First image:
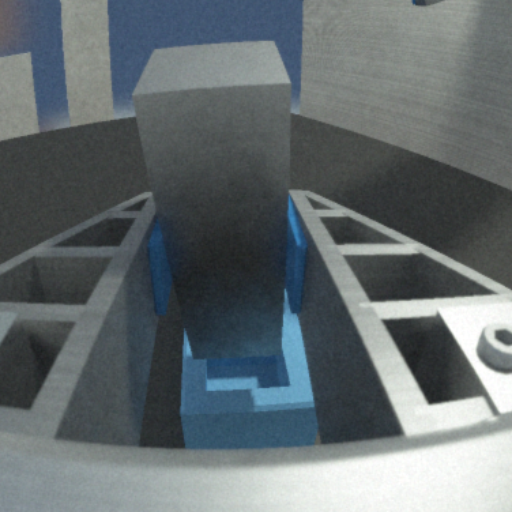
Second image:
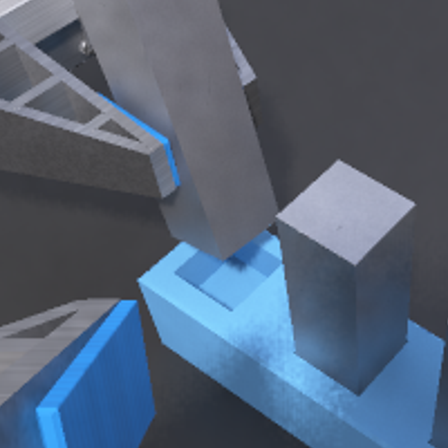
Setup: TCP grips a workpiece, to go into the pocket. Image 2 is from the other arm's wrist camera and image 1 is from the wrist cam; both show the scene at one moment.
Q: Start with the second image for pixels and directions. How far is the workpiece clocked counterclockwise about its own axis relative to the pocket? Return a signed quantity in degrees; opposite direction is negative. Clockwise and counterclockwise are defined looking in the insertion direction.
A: -3
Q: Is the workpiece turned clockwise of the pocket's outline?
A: Yes.
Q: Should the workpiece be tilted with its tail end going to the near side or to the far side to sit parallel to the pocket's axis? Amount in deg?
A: 14° to the near side
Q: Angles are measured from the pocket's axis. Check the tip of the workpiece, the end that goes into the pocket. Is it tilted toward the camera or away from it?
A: Toward the camera
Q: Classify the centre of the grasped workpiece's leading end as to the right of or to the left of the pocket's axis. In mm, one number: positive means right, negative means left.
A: 2.0
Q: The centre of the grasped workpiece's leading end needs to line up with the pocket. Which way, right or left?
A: Left
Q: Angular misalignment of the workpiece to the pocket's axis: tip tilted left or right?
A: Right
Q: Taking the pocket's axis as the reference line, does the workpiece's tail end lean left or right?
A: Left
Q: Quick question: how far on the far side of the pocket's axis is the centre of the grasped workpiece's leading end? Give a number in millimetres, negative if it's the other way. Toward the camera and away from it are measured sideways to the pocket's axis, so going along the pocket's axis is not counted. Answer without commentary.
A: 2.3
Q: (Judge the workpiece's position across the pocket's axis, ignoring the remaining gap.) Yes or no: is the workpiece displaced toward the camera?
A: No
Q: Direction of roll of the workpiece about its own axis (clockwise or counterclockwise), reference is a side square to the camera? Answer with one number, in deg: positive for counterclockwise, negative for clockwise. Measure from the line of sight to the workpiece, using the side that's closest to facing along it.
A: 31
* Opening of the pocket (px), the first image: (245, 359)
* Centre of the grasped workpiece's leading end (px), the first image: (235, 322)
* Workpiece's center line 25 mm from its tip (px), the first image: (230, 262)
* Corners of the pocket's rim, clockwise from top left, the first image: (204, 335), (278, 331), (290, 386), (205, 390)
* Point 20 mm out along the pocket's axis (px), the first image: (246, 309)
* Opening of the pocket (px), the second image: (229, 267)
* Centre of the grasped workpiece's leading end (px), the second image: (226, 227)
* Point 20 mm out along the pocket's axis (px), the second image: (218, 224)
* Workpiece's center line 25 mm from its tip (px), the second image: (200, 154)
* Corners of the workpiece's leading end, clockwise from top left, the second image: (172, 236), (229, 196), (280, 218), (223, 261)
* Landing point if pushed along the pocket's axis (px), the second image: (233, 260)
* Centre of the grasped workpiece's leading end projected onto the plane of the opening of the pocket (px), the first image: (235, 361)
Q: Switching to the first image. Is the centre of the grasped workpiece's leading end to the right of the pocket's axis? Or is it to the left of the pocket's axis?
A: Left
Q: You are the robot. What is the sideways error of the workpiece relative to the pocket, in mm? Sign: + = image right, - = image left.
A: -2.9 mm
